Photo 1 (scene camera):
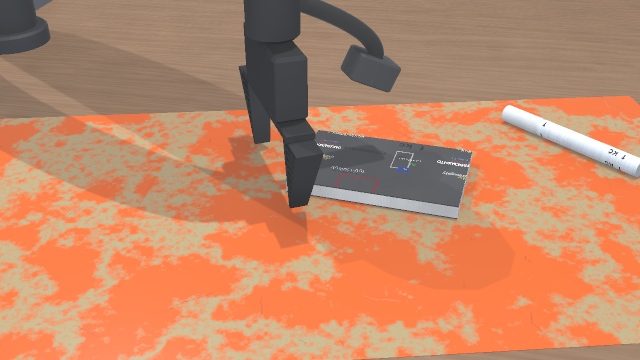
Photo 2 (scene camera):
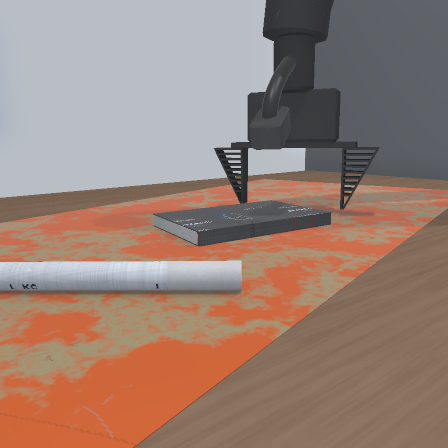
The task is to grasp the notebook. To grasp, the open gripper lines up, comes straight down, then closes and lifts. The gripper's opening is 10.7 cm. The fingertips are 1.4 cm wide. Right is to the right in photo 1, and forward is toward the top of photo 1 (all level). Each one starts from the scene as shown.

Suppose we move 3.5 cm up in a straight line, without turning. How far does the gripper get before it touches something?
All the way

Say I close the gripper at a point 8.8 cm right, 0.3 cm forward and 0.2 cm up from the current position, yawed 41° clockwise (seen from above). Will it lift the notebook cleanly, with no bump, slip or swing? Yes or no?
Yes

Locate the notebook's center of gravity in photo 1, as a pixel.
(382, 170)

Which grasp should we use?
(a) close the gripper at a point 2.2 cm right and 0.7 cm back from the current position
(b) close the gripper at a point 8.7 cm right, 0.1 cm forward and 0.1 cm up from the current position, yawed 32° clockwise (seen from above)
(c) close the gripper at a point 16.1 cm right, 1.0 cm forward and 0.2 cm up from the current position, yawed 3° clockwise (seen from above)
(b)

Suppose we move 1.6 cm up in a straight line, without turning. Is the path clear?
Yes

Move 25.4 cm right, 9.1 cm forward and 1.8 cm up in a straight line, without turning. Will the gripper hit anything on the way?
Yes

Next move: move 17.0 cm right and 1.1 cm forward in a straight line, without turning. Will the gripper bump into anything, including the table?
Yes

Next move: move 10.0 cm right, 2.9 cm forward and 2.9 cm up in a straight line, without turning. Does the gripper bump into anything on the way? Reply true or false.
false

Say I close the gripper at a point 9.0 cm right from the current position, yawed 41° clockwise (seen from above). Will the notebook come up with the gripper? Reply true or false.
true

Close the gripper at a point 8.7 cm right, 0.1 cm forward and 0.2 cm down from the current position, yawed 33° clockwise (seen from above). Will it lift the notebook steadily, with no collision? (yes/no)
yes
